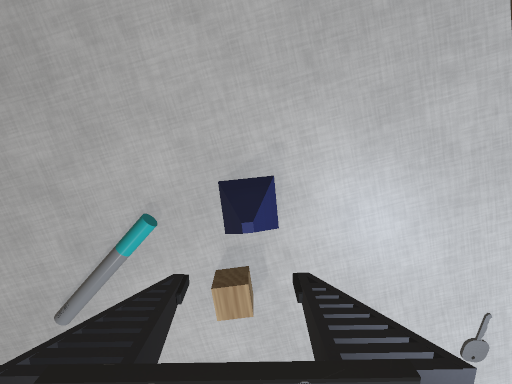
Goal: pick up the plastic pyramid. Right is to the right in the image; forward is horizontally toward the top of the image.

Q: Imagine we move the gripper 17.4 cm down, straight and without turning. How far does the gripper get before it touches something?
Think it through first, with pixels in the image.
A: Path of the gripper's tip: (241, 278) to (247, 188)
Height above the table: 14.1 cm to -3.3 cm
After 13.3 cm, a finger hits the plastic pyramid at (273, 201).
Answer: About 13.3 cm

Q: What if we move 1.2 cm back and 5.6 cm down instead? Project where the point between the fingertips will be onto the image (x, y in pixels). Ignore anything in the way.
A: (244, 248)

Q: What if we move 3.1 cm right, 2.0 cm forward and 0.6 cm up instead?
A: (316, 241)

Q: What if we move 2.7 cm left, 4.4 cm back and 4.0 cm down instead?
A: (200, 308)

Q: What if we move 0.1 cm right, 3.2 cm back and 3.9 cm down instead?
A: (245, 291)

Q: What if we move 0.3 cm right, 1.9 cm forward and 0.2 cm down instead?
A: (246, 236)

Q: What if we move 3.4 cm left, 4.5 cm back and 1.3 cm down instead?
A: (177, 342)

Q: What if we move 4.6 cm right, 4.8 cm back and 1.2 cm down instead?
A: (330, 348)

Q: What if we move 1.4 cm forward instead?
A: (240, 248)
